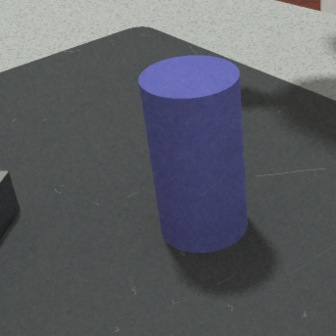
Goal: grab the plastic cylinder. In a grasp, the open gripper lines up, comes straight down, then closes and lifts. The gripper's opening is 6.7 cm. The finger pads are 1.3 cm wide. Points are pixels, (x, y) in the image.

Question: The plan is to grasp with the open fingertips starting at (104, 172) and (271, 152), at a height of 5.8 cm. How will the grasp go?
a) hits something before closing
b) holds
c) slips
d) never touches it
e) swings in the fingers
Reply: d
